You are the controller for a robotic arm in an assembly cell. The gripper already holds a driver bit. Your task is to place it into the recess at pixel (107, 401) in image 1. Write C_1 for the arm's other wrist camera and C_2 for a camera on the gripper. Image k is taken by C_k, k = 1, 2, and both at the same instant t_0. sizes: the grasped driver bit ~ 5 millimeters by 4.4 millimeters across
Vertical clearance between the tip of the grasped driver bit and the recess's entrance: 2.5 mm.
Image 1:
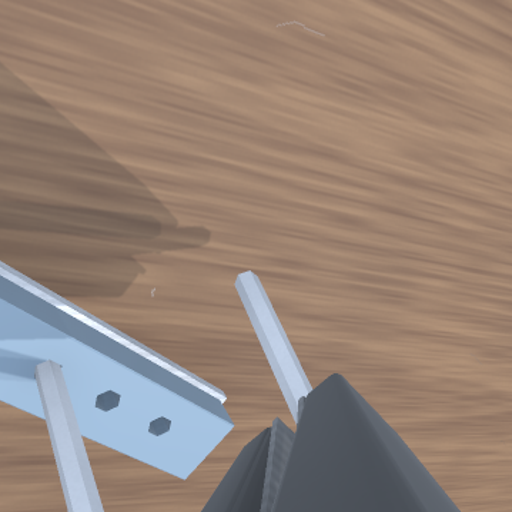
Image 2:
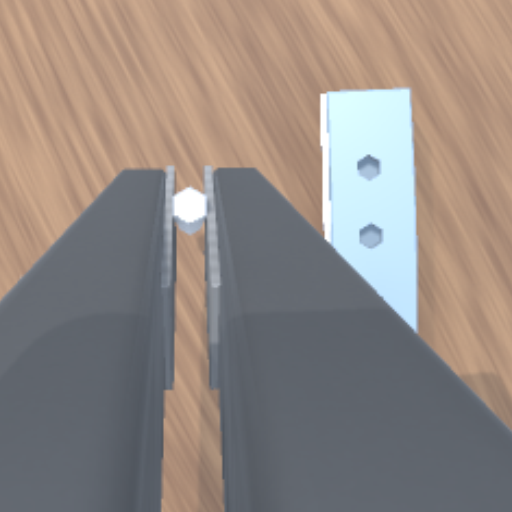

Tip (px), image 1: [245, 279]
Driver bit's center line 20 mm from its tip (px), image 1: [275, 344]
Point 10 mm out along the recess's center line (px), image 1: [118, 430]
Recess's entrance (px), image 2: [371, 236]
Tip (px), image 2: [190, 223]
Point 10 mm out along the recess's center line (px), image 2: [374, 237]
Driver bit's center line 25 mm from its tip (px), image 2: [190, 218]
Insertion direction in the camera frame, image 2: [0.18, 0.14, 0.97]
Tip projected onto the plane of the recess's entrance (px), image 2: [192, 223]
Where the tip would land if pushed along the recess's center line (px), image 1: [241, 274]
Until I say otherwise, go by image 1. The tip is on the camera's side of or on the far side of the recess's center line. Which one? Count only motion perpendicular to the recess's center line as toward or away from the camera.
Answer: Camera's side
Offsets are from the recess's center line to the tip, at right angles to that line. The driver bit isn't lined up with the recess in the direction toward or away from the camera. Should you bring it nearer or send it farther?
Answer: Farther
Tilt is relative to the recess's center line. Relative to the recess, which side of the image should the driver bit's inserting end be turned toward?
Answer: Left
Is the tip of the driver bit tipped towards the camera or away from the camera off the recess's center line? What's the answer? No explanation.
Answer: Towards
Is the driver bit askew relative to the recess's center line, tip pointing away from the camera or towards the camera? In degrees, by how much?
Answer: 7 degrees towards
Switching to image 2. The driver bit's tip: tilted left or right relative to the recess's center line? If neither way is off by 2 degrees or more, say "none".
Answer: Left
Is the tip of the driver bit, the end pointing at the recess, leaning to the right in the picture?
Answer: No
